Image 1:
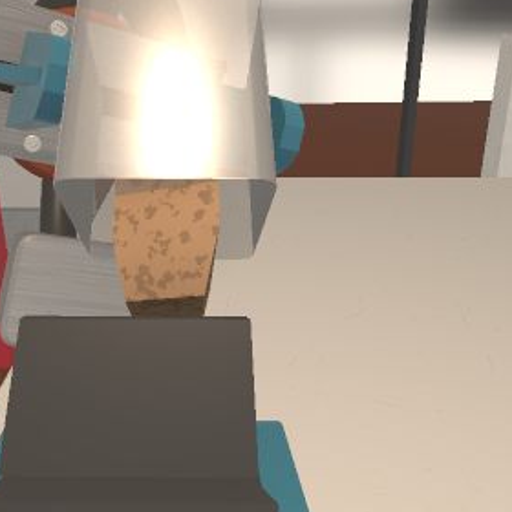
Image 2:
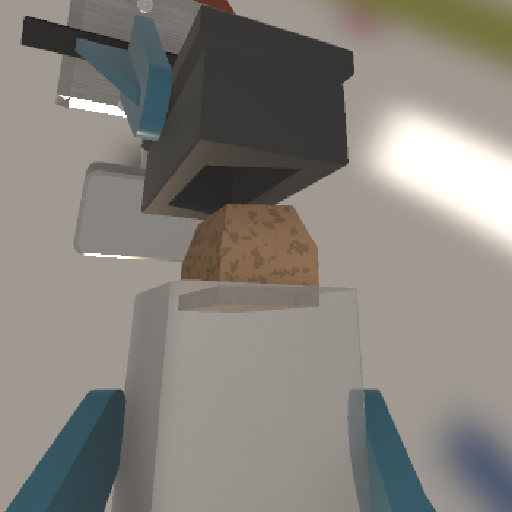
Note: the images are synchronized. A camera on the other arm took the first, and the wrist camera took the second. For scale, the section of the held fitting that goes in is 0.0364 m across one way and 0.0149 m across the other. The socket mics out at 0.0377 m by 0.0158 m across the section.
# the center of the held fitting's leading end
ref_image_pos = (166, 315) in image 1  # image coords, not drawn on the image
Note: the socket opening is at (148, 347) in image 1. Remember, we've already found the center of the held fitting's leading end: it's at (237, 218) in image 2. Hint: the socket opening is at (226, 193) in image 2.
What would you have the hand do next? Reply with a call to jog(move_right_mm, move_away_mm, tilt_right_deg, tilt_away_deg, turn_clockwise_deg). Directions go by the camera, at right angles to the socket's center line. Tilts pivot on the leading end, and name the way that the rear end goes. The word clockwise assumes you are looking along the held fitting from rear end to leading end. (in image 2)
jog(-2.4, -1.0, 0, 0, 0)
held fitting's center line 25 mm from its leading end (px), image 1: (169, 169)
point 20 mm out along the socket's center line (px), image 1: (153, 221)
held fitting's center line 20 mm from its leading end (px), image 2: (233, 324)
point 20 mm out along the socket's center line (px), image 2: (222, 297)
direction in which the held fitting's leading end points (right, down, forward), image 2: [0.00, -0.93, 0.36]
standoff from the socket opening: 4.7 mm
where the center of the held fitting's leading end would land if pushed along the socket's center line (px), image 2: (238, 195)
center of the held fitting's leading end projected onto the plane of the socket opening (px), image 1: (166, 347)
